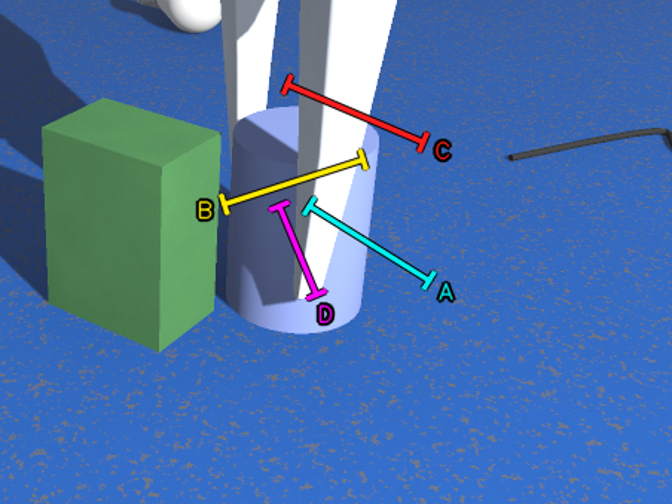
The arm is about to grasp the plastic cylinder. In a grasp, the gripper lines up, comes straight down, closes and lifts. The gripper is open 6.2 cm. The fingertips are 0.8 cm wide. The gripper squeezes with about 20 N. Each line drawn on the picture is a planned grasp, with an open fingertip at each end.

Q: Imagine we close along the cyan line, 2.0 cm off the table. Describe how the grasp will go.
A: It slips out as the fingers close.
